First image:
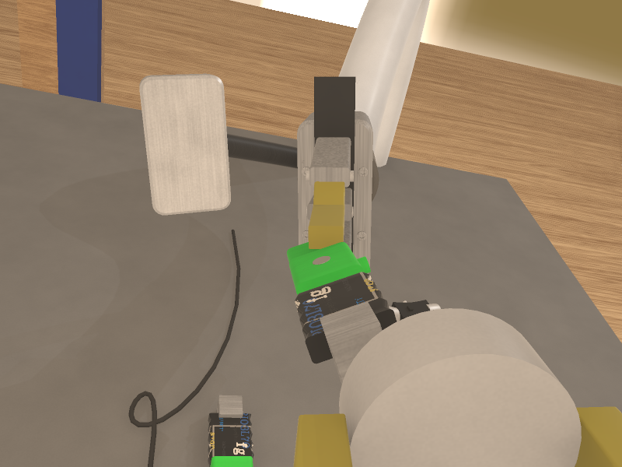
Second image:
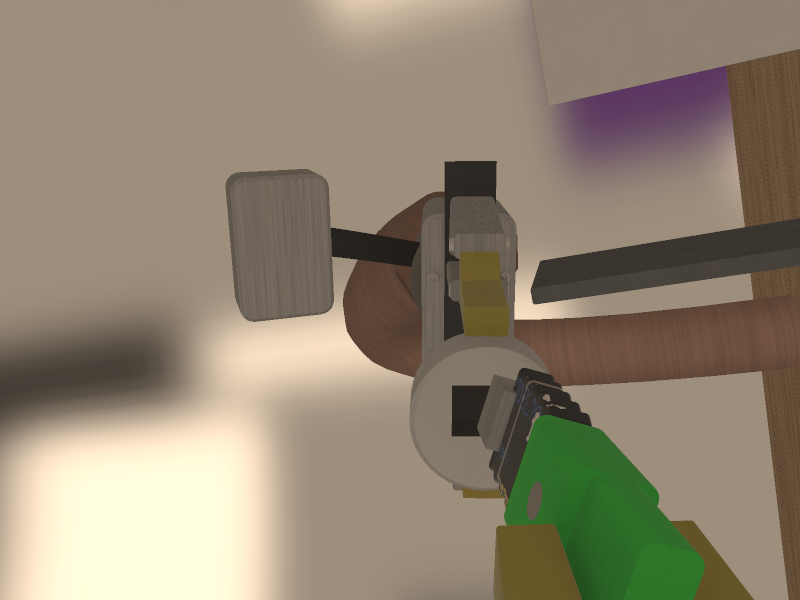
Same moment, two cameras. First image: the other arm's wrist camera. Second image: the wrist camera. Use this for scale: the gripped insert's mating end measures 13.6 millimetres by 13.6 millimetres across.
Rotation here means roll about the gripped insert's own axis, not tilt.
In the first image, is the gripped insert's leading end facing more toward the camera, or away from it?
toward
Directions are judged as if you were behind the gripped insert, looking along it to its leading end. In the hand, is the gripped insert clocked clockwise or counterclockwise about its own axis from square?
clockwise
